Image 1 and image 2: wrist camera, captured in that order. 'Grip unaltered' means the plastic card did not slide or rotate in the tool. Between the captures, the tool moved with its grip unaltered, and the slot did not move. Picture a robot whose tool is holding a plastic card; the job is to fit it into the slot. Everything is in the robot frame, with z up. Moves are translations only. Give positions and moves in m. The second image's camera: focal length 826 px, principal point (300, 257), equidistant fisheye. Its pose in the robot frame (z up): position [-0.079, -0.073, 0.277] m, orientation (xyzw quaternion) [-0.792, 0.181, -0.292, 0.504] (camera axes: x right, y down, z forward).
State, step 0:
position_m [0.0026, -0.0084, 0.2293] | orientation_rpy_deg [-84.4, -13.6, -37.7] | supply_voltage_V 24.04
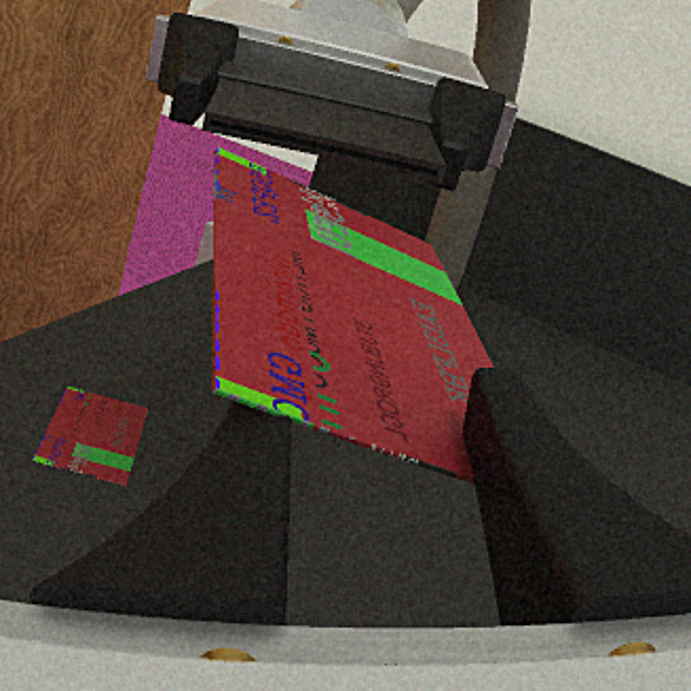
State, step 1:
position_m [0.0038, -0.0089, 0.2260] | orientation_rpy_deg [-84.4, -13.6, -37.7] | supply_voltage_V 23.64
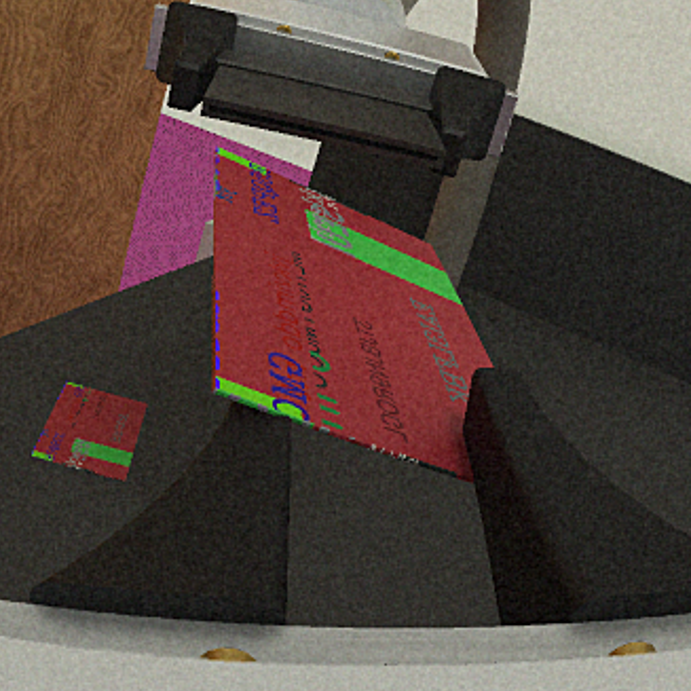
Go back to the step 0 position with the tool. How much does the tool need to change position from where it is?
[-0.0012, 0.0005, 0.0033]
